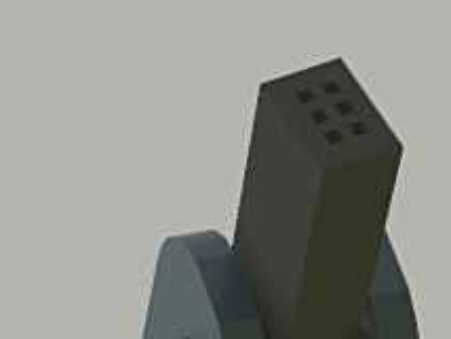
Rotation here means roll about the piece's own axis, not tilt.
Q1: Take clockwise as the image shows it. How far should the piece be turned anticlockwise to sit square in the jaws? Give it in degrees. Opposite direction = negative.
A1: -11
